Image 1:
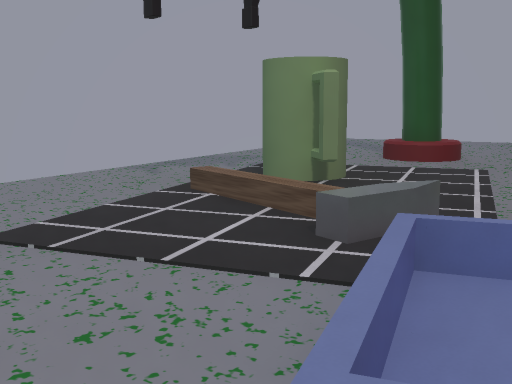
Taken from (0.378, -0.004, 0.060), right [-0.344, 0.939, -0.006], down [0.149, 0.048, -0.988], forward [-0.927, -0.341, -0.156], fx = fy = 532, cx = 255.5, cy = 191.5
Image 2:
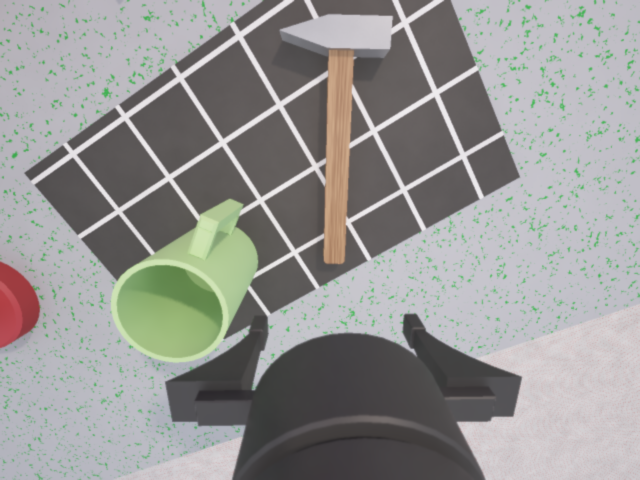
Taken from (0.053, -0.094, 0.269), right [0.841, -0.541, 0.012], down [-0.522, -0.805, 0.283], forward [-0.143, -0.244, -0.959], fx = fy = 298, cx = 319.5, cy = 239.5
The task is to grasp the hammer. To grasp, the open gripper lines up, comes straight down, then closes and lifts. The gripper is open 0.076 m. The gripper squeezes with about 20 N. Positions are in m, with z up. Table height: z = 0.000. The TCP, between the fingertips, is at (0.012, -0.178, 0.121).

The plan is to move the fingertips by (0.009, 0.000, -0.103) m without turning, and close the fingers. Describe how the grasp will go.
The fingers miss it, and close on air.

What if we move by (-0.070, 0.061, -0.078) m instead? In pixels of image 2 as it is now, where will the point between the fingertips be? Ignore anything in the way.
(215, 255)

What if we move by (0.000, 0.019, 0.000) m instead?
(317, 298)
